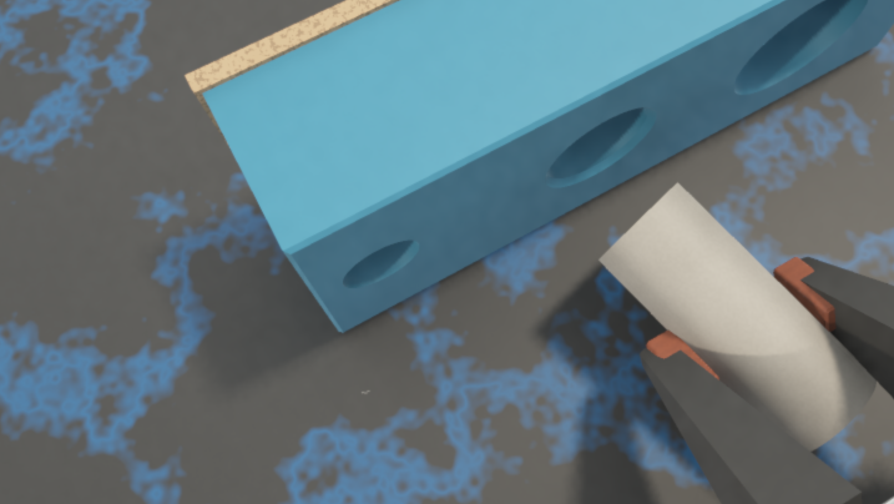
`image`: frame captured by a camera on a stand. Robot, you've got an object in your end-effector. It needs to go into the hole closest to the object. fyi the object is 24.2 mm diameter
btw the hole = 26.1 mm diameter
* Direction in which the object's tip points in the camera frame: [-0.69, -0.71, 0.11]
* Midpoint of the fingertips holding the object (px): (723, 308)
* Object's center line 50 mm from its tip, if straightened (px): (771, 422)
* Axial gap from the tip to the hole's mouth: 18.3 mm
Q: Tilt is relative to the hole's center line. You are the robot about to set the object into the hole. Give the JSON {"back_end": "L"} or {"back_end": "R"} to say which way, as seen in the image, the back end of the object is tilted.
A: {"back_end": "R"}
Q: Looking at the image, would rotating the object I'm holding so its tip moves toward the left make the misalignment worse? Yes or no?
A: Yes
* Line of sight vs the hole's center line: 72°
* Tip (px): (637, 221)
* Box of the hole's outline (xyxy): [551, 112, 650, 183]
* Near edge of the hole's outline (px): (590, 133)
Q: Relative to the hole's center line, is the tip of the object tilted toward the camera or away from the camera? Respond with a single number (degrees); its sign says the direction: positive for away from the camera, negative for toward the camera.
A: -13
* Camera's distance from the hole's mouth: 20.1 cm
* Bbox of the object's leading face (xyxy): [598, 182, 677, 259]
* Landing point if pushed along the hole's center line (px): (593, 155)
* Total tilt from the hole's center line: 17°
